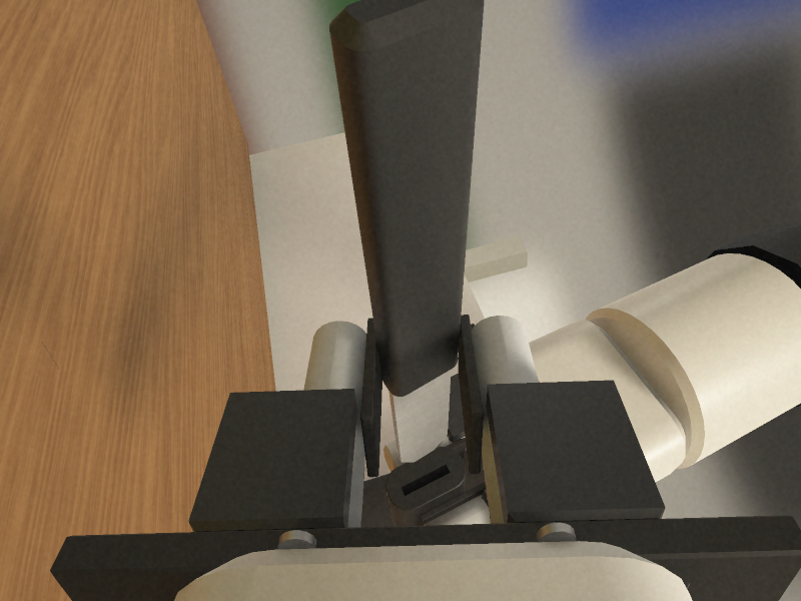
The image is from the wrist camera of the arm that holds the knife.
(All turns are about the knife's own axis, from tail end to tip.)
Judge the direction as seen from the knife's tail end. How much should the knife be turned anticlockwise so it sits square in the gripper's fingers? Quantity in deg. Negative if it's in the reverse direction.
-31
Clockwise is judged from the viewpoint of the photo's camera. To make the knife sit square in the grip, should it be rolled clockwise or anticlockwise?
Clockwise
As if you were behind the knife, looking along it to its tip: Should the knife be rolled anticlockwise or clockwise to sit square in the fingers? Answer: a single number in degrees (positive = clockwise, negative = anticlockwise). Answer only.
31
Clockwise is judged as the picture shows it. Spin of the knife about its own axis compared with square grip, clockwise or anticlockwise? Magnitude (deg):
Anticlockwise, 31°
